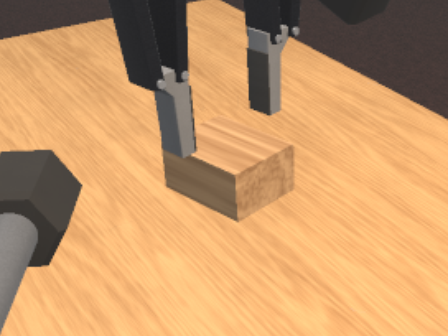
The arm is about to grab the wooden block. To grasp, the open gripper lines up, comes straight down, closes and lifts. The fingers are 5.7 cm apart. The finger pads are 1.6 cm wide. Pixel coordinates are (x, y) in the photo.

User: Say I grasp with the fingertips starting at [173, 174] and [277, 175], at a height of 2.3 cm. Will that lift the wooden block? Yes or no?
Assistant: No
